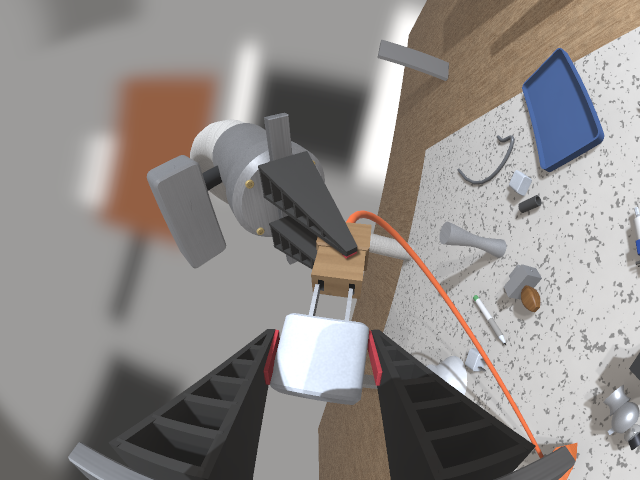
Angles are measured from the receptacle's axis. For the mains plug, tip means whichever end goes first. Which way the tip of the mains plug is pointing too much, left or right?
It points too much to the left.

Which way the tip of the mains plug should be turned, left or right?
It should be turned to the right.

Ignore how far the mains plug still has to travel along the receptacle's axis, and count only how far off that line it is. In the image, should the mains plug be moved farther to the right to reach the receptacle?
Yes

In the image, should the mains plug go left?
No

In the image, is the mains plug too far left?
Yes

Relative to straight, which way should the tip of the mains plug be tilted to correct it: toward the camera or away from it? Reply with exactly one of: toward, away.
away

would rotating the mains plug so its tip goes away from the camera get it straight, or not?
yes

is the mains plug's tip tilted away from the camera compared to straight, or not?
no

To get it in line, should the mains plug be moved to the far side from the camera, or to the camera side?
To the far side from the camera, 5.0 mm.

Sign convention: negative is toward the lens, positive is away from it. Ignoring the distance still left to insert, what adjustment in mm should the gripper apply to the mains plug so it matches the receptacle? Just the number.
5.0

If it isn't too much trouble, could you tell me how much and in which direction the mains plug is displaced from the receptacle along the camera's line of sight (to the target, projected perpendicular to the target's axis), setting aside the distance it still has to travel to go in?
5.0 mm toward the camera
